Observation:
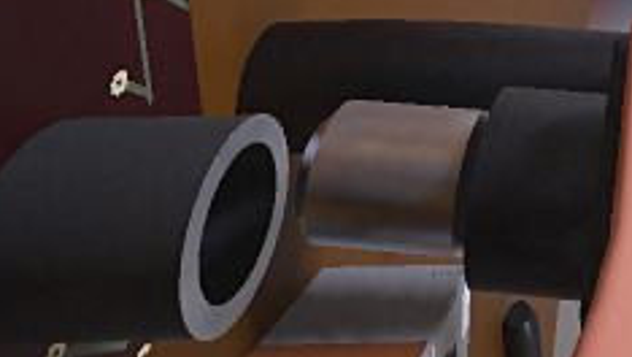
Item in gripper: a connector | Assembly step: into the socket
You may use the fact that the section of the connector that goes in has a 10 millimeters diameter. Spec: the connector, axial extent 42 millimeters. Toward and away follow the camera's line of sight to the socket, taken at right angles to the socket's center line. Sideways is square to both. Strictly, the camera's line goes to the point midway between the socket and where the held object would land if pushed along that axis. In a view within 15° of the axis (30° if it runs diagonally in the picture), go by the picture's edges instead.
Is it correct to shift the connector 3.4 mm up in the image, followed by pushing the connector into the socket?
Not yet. That move goes the wrong way. Swing the connector's rear end 5° up in the image, pivoting on its leading end. Move the connector 3.4 mm down in the image. Then slide it straight in.
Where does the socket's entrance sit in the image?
(240, 219)
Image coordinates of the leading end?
(318, 167)
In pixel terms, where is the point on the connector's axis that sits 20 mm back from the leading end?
(568, 189)
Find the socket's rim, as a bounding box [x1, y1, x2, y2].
[197, 141, 276, 305]
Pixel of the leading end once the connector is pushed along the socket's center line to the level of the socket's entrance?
(250, 168)
